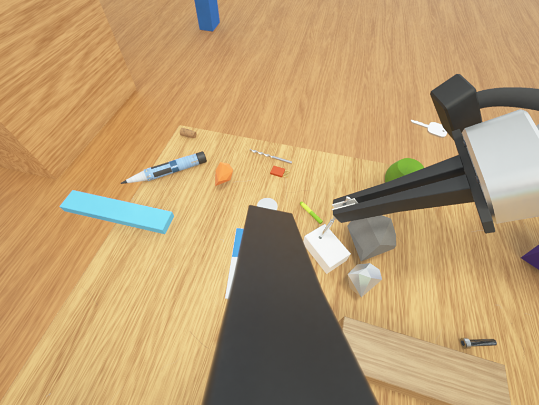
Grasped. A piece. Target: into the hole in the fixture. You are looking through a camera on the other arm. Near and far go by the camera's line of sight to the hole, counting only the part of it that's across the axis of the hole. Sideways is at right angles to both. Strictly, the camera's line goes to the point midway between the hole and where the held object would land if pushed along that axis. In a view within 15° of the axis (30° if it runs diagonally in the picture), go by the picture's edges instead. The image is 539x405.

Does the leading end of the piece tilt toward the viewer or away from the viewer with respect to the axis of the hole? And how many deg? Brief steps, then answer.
If it were straight, the piece would be seen about 29° from end-on
It's seen about 41° from end-on
Its top leans 41 - 29 = 12° away from the viewer, so its leading end points toward the viewer
So: 12° toward

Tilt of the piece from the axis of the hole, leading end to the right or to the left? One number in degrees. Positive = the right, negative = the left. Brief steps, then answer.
Leading end at (321, 236)
50 mm back along its center line: (341, 207)
If it were straight, that would be at (330, 211)
The difference has a component of 9.2 px to the right
At about 1.09 px/mm, that's 9.2 / 1.09 = 8.4 mm
Its top leans asin(8.4 / 50) = 10° that way, so its leading end points to the left
So: -10
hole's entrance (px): (320, 237)
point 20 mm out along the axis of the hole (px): (323, 228)
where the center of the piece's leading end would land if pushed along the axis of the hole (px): (321, 237)
